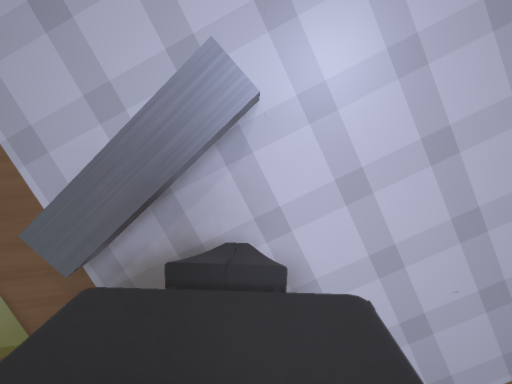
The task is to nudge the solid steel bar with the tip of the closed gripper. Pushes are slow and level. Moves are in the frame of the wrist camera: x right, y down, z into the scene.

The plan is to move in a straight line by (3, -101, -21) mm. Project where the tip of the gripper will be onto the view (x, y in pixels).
(240, 47)

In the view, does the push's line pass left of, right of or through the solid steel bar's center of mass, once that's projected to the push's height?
Right of it

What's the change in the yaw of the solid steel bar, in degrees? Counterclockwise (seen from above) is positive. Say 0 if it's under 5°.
22
